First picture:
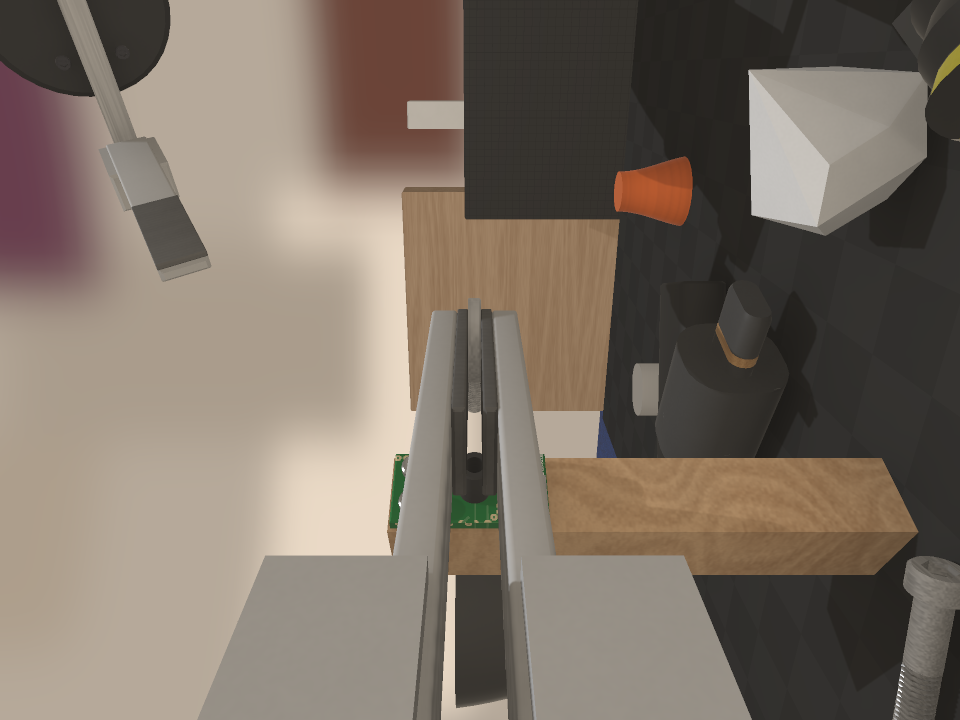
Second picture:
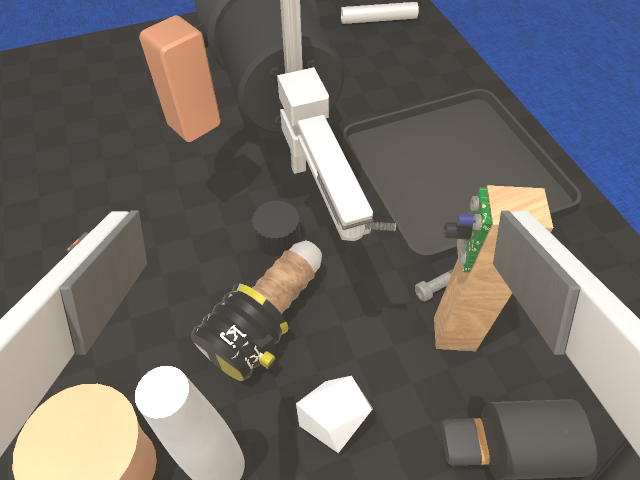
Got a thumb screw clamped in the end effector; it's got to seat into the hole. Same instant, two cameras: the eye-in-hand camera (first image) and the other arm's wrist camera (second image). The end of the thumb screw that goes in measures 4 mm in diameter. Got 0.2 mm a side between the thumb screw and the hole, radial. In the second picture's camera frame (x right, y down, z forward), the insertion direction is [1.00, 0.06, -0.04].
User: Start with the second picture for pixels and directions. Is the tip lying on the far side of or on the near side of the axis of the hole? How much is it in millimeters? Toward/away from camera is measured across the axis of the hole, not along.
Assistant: 0.0 mm
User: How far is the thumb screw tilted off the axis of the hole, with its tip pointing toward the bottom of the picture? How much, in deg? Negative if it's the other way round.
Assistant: 0
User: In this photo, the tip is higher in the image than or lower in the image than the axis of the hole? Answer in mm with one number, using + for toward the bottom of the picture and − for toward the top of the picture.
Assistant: 0.0
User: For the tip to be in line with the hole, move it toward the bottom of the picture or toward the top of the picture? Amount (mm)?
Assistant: 0.0 mm
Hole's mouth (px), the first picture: [474, 464]
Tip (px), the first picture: [474, 406]
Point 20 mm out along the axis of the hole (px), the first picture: [474, 414]
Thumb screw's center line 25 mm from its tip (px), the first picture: [474, 323]
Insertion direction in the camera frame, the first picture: [0.00, 0.68, 0.73]
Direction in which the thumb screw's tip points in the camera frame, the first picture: [0.00, 0.68, 0.73]
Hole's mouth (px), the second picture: [445, 229]
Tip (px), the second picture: [395, 227]
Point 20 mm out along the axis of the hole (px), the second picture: [401, 227]
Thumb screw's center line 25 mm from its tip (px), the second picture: [342, 224]
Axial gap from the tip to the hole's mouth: 22.8 mm
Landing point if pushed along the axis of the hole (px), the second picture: [445, 229]
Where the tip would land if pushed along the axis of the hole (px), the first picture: [474, 464]
